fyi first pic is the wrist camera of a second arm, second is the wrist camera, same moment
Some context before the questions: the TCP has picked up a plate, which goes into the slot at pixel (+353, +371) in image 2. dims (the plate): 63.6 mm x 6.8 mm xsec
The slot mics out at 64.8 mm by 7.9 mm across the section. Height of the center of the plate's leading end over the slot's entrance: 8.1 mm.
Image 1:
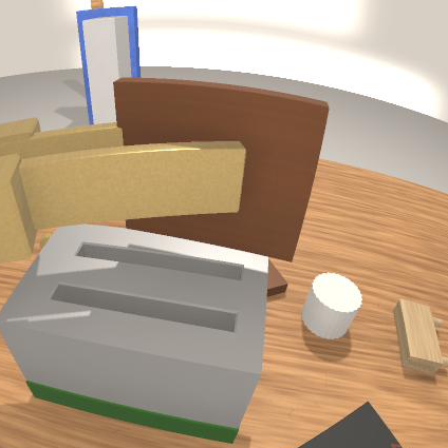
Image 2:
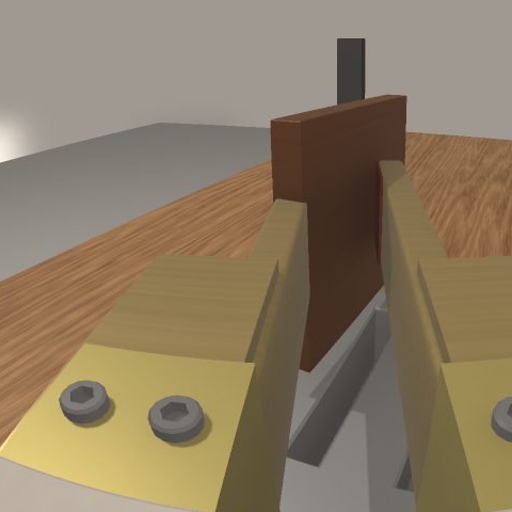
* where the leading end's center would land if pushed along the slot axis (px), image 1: (207, 255)
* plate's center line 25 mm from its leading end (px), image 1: (213, 179)
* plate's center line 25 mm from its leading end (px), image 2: (354, 227)
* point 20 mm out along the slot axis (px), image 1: (155, 215)
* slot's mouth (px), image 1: (157, 259)
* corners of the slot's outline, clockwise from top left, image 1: (83, 242), (242, 265), (240, 279), (75, 254)
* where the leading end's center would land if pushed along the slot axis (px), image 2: (353, 329)
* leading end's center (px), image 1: (208, 238)

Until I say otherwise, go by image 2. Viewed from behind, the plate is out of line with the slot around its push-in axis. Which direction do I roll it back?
Counterclockwise

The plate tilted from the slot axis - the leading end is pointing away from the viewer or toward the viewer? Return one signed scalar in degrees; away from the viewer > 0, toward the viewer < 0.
0.0

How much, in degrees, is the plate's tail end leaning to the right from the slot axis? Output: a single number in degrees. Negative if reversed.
0.0

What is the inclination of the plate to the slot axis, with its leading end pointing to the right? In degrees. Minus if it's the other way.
0.0

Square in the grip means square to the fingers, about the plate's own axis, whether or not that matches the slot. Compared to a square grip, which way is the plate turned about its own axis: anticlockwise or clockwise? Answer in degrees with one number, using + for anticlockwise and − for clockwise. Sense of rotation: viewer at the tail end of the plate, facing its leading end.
-25.0
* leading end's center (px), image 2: (353, 306)

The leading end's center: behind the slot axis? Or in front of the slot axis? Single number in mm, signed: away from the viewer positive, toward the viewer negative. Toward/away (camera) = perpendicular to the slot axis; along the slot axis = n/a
19.6

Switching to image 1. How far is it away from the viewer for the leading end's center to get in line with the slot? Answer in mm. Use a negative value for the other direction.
-3.6

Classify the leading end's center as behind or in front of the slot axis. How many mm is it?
3.6 mm behind
